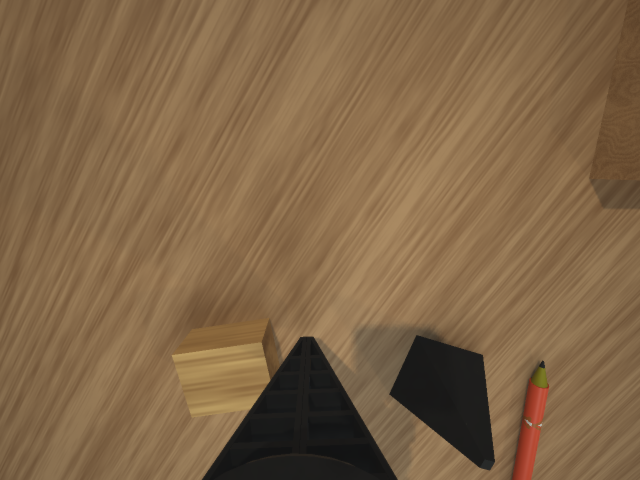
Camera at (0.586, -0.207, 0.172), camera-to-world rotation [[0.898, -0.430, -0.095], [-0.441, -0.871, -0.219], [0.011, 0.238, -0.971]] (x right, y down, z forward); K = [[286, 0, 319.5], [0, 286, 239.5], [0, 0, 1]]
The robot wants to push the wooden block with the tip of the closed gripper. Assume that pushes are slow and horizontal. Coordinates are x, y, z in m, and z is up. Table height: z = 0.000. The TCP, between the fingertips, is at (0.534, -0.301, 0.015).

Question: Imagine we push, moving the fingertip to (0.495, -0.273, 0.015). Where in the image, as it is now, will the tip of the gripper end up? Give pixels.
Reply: (230, 336)

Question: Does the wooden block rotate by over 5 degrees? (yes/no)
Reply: yes
